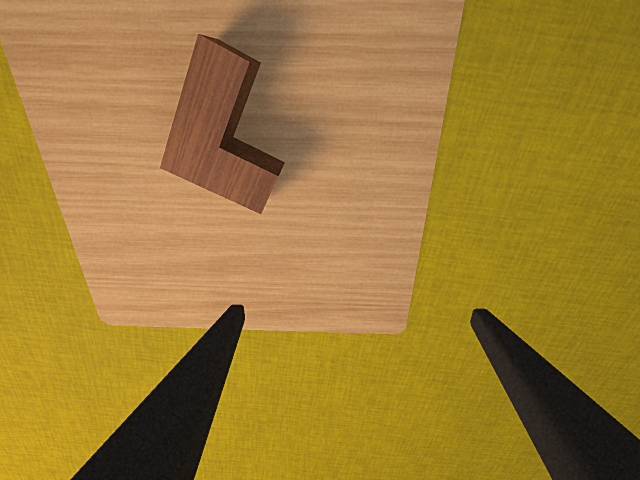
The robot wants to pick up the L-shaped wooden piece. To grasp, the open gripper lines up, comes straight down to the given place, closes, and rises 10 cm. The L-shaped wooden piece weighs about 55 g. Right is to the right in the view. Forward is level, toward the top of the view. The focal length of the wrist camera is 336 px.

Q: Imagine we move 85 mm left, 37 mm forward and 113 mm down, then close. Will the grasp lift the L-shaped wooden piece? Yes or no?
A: Yes
